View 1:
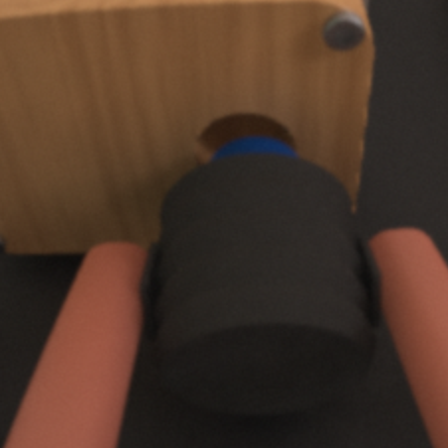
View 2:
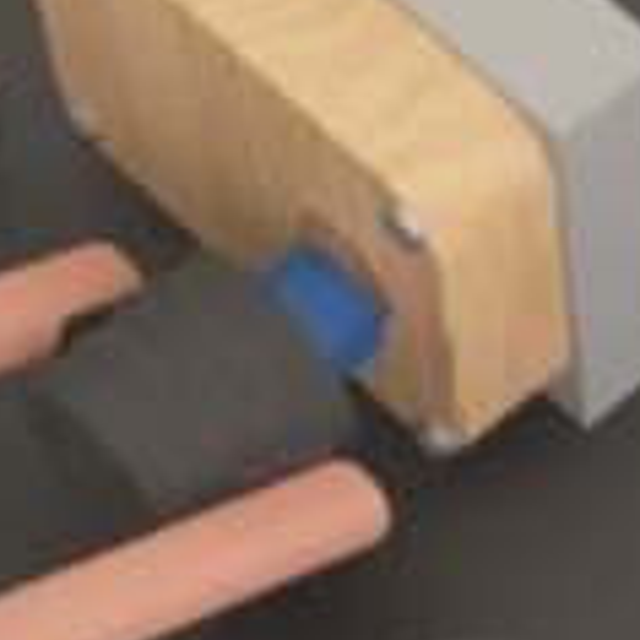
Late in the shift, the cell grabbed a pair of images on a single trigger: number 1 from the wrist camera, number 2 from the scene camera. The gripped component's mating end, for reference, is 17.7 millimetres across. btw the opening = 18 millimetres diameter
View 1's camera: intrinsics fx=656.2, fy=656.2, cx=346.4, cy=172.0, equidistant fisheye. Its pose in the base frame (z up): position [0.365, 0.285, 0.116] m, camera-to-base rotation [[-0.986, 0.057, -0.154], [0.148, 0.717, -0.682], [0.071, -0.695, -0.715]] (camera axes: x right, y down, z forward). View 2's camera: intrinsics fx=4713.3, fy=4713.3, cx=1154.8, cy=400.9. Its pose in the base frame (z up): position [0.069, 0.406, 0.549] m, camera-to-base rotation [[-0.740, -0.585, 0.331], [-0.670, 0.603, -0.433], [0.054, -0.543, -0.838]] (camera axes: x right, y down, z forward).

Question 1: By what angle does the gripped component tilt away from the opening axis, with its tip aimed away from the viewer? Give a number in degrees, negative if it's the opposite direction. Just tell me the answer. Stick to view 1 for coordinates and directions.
-1
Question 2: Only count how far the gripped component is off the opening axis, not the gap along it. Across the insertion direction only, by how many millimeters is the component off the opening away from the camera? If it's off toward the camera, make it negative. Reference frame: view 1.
+3.0 mm
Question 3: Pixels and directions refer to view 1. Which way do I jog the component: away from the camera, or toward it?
toward
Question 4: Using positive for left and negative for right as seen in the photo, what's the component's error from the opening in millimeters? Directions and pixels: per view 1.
-1.7 mm
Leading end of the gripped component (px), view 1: [254, 169]
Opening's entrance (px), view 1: [244, 152]
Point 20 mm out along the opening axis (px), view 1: [247, 238]
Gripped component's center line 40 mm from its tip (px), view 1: [265, 368]
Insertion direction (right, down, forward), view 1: [-0.13, -0.72, 0.68]
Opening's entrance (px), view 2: [342, 266]
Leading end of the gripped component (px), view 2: [343, 294]
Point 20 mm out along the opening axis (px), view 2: [225, 355]
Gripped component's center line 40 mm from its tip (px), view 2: [107, 478]
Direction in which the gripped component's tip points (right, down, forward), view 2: [0.69, -0.60, 0.41]
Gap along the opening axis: 1.7 mm
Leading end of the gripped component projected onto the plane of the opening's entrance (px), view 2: [352, 287]
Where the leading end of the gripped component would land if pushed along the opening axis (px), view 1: [254, 163]
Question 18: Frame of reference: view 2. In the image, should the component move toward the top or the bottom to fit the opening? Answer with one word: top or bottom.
top
